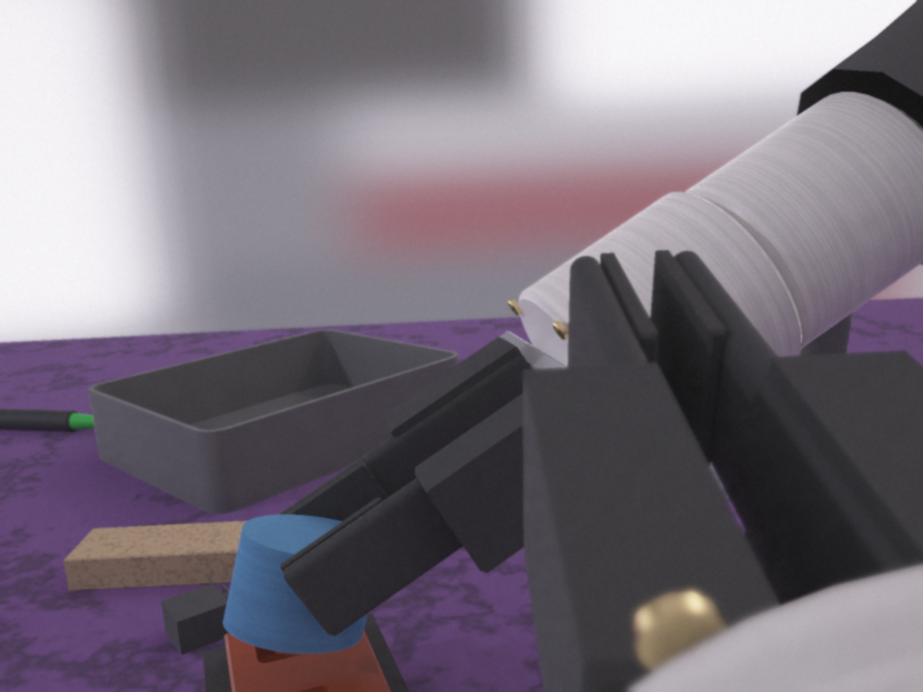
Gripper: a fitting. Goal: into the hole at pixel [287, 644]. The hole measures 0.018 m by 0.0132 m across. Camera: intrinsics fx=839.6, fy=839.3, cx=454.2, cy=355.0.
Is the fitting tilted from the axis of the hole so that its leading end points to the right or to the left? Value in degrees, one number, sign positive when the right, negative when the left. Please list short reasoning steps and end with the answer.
Leading end at (289, 647)
30 mm back along its center line: (312, 545)
If it were straight, that would be at (278, 544)
The difference has a component of 34.2 px to the right
At about 4.01 px/mm, that's 34.2 / 4.01 = 8.5 mm
Its upper end leans asin(8.5 / 30) = 16° that way, so its leading end points to the left
So: -16
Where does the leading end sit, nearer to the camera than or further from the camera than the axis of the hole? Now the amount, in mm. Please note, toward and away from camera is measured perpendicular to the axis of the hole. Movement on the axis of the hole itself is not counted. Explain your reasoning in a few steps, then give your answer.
Leading end at (289, 647), hole at (287, 644)
Gap along the axis ≈ 8.5 mm
Pushed straight in, it lands at (293, 675)
Its miss has a component of 31.8 px nearer to the camera
Scale that way ≈ 2.08 px/mm
Offset = 31.8 / 2.08 = 15.3 mm
So: Nearer, 15.3 mm
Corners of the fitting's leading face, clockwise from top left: (274, 640), (304, 642), (306, 655), (275, 653)
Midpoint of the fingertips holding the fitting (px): (300, 574)
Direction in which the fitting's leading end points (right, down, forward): [-0.23, 0.95, 0.21]
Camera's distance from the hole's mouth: 25.6 cm
